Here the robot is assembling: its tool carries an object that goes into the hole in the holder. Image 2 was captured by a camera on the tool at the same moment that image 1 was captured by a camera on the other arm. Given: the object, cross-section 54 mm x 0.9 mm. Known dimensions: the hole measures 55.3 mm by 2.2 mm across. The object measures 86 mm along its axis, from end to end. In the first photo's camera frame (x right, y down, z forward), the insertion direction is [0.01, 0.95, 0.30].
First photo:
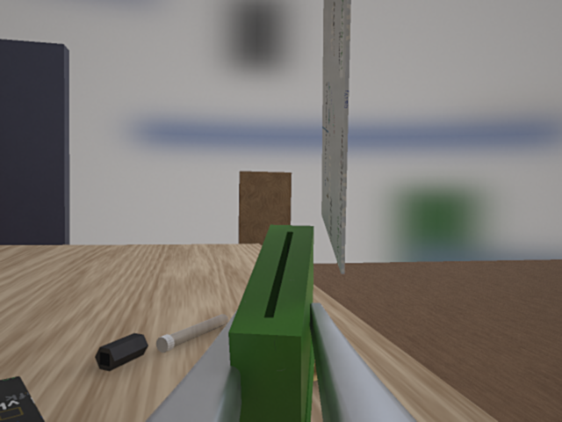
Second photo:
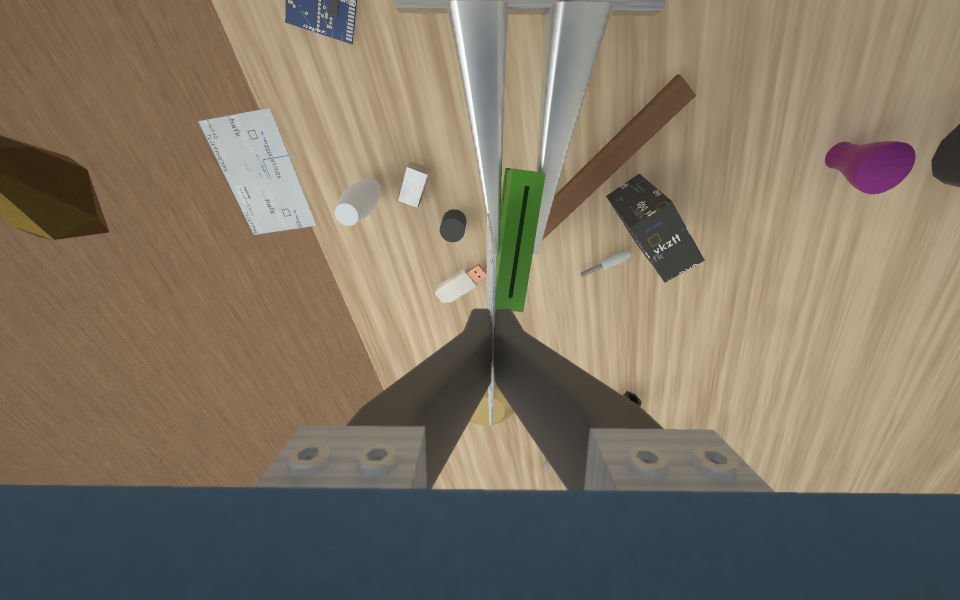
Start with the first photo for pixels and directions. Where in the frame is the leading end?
[330, 239]
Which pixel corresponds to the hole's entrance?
[281, 265]
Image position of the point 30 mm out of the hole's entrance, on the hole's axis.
[280, 160]
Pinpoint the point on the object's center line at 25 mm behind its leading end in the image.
[332, 157]
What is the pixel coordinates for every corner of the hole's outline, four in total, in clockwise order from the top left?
[287, 231], [293, 232], [273, 317], [263, 317]
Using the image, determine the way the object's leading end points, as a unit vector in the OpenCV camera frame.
[0.01, 0.97, 0.26]
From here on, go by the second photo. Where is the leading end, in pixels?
[487, 269]
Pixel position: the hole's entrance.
[518, 244]
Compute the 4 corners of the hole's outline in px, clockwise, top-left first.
[524, 186], [529, 186], [512, 298], [508, 297]
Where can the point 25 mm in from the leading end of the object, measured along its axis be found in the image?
[488, 284]
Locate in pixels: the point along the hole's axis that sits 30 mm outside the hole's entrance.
[525, 255]
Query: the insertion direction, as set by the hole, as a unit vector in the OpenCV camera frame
[0.00, -0.29, 0.96]
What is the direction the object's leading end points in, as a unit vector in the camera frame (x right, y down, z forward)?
[0.00, -0.33, 0.94]
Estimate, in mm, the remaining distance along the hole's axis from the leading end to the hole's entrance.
3.3 mm
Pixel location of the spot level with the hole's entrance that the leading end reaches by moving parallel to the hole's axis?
[487, 267]
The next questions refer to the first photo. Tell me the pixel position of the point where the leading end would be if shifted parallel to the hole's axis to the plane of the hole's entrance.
[330, 249]
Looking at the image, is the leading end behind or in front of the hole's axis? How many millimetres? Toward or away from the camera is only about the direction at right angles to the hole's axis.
Behind, 12.7 mm
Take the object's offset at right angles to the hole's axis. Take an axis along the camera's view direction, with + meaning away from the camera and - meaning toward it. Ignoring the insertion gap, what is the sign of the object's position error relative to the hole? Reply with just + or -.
+
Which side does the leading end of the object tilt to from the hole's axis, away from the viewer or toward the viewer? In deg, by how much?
Toward, 3°
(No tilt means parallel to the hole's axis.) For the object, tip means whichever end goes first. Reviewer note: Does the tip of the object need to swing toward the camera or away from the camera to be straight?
The tip needs to swing 3° away from the camera.
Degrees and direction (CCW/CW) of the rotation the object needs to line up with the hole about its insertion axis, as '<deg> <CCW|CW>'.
6 CW
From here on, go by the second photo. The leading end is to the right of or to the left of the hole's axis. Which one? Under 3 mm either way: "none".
Left
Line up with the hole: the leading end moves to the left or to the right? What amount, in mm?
Right, 15.2 mm
